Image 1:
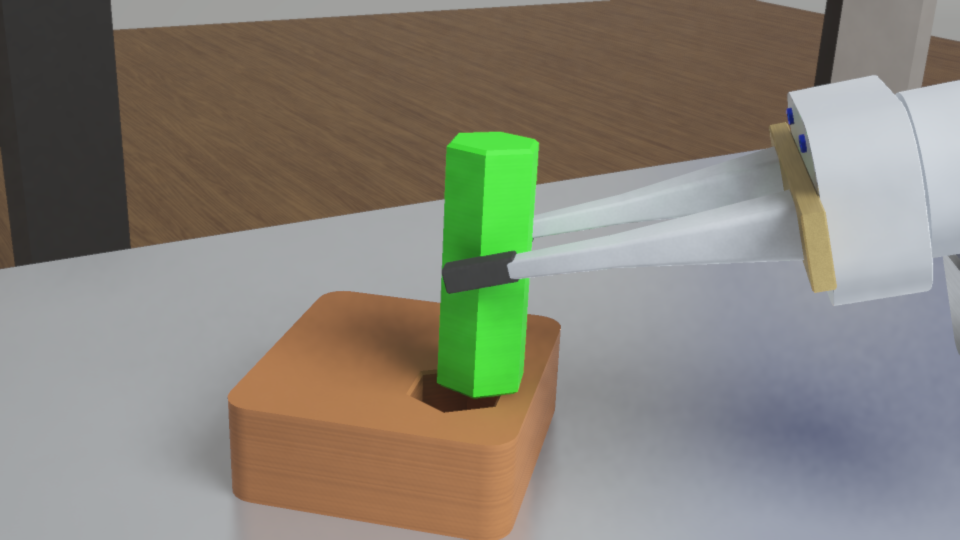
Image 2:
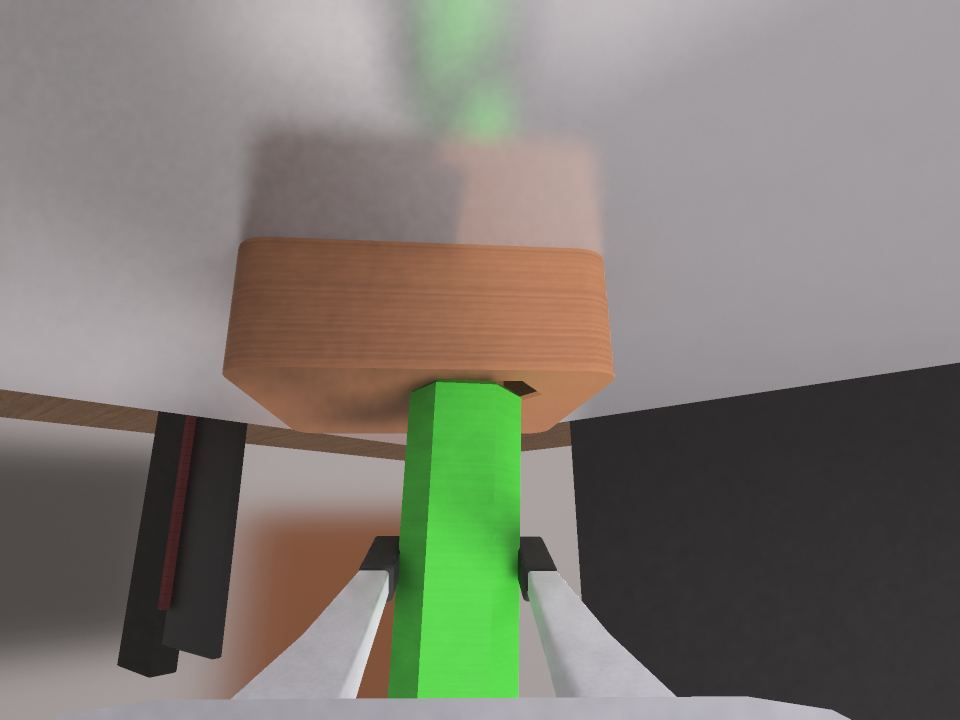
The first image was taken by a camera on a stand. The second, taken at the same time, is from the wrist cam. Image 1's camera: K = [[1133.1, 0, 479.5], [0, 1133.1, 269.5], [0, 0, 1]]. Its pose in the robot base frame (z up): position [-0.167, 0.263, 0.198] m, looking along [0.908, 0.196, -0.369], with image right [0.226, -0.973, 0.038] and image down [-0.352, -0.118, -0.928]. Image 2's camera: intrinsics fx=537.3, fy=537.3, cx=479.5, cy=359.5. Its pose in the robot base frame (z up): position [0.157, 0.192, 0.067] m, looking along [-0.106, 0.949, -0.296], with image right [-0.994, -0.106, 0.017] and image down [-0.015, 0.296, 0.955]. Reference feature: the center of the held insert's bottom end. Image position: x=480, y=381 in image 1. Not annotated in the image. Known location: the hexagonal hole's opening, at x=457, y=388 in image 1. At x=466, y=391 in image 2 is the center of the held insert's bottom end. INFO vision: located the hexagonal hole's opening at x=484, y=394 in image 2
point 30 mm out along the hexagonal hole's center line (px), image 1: x=460, y=300
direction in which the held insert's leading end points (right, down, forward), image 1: [-0.05, 0.94, 0.32]
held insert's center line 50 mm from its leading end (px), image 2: x=457, y=597
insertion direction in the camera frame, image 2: [-0.02, -0.96, 0.30]
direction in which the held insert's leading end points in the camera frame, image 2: [0.03, -0.95, 0.30]
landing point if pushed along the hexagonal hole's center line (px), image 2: x=465, y=388
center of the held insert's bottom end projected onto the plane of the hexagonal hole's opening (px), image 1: x=480, y=383
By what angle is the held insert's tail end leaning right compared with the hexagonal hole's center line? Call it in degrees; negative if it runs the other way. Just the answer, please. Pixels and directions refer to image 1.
0.6
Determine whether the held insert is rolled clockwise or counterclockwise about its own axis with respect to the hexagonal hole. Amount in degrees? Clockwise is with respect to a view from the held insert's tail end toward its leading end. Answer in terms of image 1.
counterclockwise, 4.0°
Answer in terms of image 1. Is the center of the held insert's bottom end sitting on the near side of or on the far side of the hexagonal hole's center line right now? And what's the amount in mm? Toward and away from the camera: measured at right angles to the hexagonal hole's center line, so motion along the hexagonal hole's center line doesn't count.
far side, 4.0 mm
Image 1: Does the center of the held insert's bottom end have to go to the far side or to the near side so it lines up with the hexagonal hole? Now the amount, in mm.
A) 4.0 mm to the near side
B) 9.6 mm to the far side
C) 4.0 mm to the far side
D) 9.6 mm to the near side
A
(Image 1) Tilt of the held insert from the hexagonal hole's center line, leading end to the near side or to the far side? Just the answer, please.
near side
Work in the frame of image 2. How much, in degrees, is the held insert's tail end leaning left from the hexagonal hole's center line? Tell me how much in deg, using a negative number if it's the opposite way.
2.8
